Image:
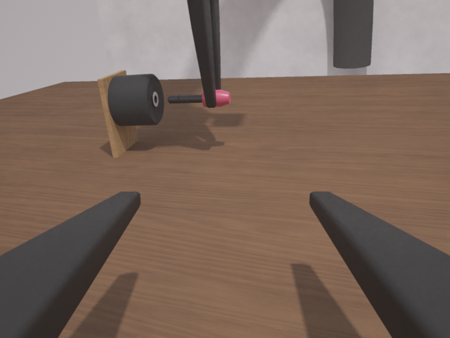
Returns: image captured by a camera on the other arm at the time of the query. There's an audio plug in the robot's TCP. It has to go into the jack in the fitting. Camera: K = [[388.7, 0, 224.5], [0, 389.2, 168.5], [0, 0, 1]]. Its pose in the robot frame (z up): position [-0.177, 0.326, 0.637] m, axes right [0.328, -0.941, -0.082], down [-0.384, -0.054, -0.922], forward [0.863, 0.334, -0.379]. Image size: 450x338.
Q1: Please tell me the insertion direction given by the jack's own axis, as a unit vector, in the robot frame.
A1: [-0.15, 0.99, 0.00]
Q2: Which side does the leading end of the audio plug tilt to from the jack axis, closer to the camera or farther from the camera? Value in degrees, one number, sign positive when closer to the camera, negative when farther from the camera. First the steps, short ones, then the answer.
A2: If it were straight, the audio plug would be seen about 71° from end-on
It's seen about 69° from end-on
Its rear end leans 71 - 69 = 2° closer to the camera, so its leading end points farther from the camera
Answer: -2
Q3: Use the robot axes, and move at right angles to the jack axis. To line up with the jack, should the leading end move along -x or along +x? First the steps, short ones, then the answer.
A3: Move down in the image ≈ -0.7 mm, along [-0.21, -0.03, -0.98]
Move farther from the camera ≈ 3.2 mm, along [0.97, 0.15, -0.21]
x: -0.7 × -0.21 + 3.2 × 0.97 = 3.3 mm
Answer: +x
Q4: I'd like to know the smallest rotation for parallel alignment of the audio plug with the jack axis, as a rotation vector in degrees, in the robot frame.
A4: [0, 0, 2]
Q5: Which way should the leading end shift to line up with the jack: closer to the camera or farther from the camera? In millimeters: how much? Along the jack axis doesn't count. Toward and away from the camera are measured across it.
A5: Can't tell exactly from this view: probably between 5.0 mm closer and 5.0 mm farther. A closer look or another angle would help.
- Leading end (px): (168, 99)
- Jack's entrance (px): (155, 99)
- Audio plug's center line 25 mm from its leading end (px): (198, 98)
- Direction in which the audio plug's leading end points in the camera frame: [-0.97, -0.02, 0.23]
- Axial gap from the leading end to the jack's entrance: 12.4 mm
